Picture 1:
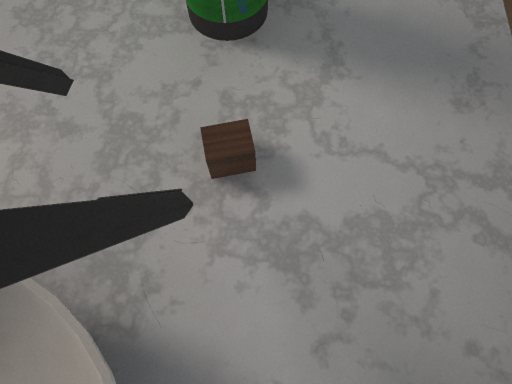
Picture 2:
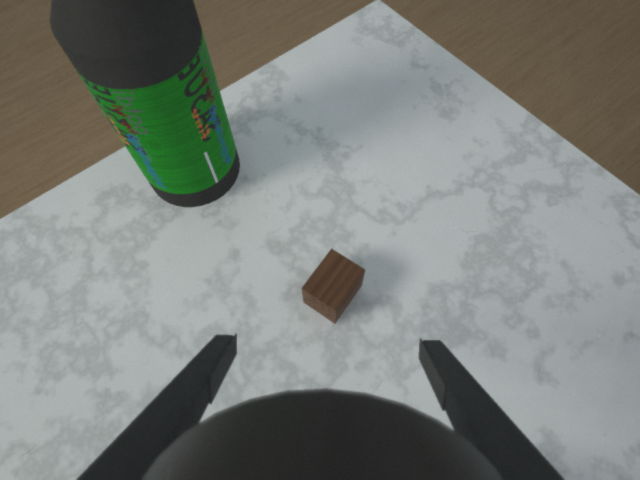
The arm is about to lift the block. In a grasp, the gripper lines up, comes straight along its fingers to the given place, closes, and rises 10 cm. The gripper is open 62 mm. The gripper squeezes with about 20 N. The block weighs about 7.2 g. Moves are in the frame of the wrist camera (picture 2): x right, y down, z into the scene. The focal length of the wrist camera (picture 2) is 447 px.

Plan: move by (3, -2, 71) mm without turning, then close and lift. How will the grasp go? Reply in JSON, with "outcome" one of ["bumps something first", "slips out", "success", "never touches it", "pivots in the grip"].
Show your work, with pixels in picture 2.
Open fingertips: (269, 307) and (393, 310)
Their height above the table: 11 mm
Way in: clear.
The fingers overlap it by 12 mm from their tips.
They meet a corner or a slope.
That's too steep for friction to hold.
Answer: {"outcome": "slips out"}
